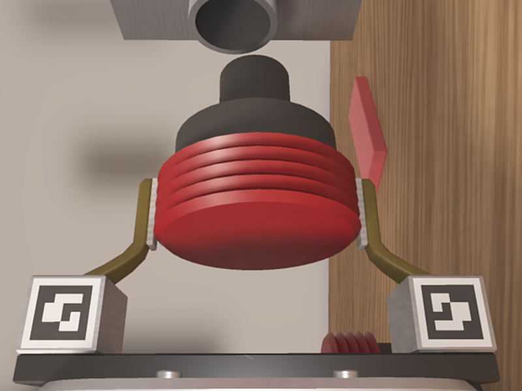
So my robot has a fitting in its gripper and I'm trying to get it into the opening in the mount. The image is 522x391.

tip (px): (254, 77)
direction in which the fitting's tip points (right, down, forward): [-0.02, -0.90, 0.44]
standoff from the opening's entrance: 8 mm
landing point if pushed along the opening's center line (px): (254, 57)
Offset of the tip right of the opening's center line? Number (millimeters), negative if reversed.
7
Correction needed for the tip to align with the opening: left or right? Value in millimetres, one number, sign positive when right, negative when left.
-7
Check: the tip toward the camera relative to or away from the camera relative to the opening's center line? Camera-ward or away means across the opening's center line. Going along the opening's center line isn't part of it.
away
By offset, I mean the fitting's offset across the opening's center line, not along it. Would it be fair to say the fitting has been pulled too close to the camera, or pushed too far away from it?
pushed
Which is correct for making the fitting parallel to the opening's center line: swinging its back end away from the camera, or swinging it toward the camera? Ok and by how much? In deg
1° away
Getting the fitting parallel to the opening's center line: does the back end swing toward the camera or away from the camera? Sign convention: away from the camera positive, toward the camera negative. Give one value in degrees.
1
